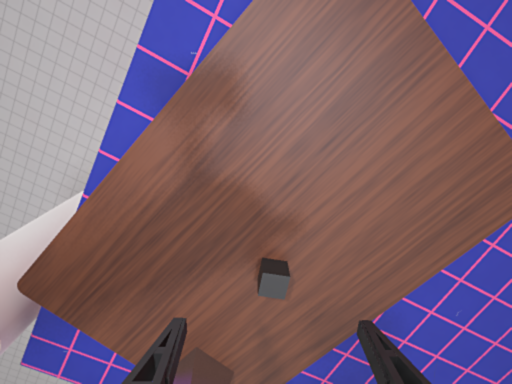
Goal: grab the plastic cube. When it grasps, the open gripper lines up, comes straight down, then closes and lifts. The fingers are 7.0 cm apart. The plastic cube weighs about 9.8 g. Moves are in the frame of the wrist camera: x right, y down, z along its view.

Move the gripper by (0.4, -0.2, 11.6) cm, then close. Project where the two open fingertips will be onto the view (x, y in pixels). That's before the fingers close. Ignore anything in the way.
(225, 256) and (311, 257)

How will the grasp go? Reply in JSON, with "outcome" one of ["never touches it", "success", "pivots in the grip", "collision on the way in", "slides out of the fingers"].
{"outcome": "never touches it"}
